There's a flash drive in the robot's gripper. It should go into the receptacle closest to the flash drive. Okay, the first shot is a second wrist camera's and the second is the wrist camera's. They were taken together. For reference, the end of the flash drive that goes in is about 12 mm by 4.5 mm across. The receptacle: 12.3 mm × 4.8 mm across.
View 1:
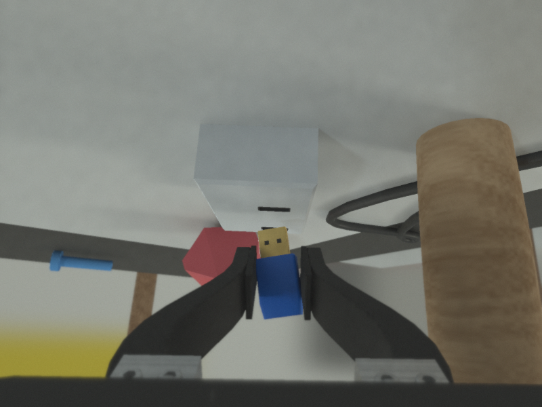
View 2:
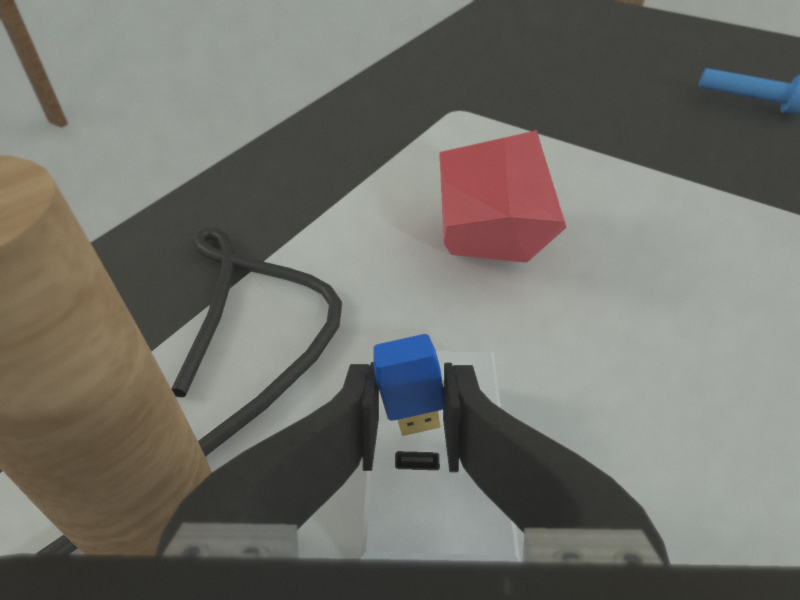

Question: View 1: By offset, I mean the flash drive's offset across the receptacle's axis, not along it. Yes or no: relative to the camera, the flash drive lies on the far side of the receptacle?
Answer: Yes

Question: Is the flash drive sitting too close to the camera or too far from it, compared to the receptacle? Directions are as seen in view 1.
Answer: Too far

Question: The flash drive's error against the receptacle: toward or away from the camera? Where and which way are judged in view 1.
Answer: Away

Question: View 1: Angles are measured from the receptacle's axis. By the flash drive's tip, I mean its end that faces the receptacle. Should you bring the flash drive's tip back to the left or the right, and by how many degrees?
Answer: The right, 10°

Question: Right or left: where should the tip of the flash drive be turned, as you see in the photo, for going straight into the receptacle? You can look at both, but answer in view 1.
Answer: right

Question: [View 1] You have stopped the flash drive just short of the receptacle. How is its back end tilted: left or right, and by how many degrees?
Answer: Right, 10°
